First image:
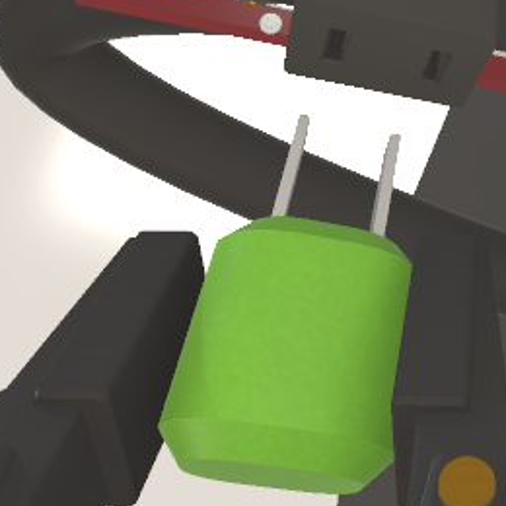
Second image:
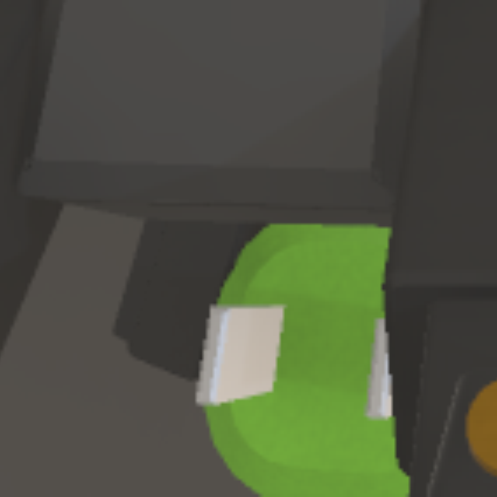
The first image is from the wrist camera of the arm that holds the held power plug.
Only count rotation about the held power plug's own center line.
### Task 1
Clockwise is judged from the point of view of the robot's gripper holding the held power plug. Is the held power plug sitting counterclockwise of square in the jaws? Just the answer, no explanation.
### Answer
no
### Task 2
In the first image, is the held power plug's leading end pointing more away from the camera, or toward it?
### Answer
away
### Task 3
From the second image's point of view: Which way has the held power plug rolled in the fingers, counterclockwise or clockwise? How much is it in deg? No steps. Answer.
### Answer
counterclockwise, 15.4 degrees
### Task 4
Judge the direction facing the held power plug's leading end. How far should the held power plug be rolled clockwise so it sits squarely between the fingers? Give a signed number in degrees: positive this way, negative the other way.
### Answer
+15.4
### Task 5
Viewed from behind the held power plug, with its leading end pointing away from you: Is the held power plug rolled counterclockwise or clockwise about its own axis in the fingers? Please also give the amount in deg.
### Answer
clockwise, 15.4 degrees
